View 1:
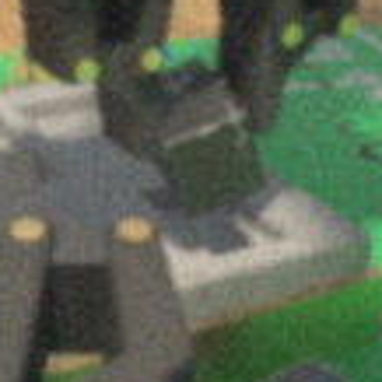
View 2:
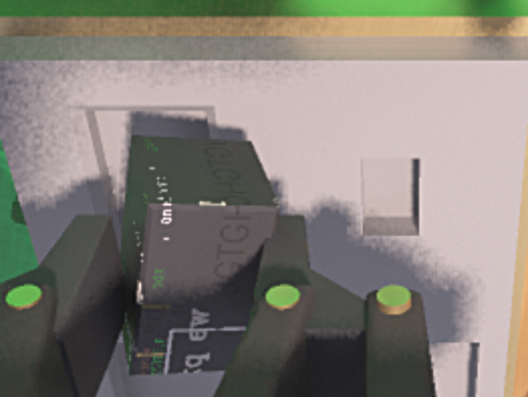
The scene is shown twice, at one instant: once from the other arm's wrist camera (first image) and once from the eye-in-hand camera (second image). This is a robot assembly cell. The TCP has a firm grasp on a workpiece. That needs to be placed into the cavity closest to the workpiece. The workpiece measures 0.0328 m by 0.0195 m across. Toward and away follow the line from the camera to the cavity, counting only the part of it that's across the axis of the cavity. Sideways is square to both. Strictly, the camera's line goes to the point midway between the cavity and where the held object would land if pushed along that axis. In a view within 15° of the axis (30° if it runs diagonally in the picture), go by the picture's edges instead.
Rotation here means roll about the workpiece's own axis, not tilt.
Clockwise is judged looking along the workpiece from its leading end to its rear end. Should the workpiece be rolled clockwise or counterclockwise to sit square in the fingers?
Clockwise

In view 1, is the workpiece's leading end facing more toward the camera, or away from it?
Away

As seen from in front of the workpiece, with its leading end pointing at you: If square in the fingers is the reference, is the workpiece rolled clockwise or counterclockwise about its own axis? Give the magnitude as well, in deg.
Counterclockwise, 15°

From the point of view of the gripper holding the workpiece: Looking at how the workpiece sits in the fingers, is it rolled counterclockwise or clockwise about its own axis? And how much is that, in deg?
Clockwise, 15°
